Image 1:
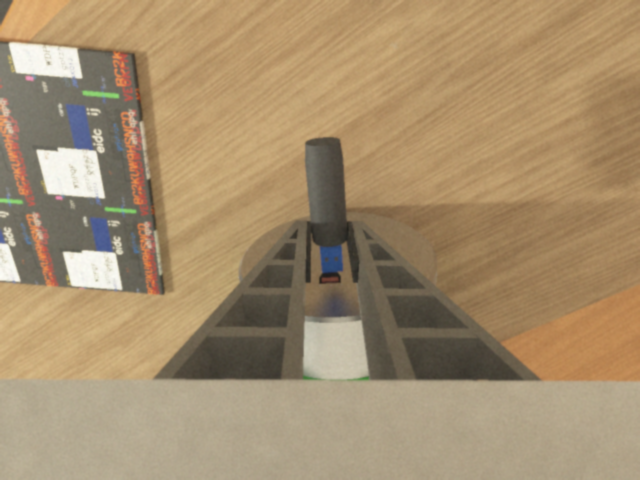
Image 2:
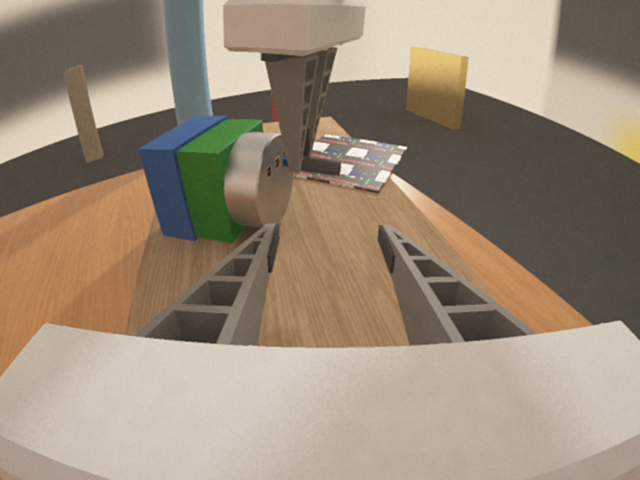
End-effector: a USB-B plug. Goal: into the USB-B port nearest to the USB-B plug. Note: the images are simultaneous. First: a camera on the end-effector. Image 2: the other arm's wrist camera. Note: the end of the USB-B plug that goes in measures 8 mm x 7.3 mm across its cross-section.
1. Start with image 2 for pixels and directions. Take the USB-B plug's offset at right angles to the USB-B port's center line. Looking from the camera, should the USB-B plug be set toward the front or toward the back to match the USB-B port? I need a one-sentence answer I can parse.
It should be set toward the back.

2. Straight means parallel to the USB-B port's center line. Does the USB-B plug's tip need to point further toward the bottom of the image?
Yes

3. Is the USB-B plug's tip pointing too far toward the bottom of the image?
No

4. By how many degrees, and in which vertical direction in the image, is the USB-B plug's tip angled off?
3° up

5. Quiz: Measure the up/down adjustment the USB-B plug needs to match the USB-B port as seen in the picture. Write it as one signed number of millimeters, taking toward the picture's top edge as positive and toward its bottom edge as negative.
-2 mm

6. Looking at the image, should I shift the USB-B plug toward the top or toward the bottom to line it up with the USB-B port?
Shift it toward the bottom of the image.

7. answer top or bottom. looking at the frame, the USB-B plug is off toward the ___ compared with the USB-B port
top

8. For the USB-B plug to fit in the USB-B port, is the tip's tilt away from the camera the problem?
No

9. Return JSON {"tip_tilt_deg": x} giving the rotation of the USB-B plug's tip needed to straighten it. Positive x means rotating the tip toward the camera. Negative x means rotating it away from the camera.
{"tip_tilt_deg": -2}

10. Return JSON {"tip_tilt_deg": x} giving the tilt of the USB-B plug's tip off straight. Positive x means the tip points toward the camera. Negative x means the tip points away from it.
{"tip_tilt_deg": 2}
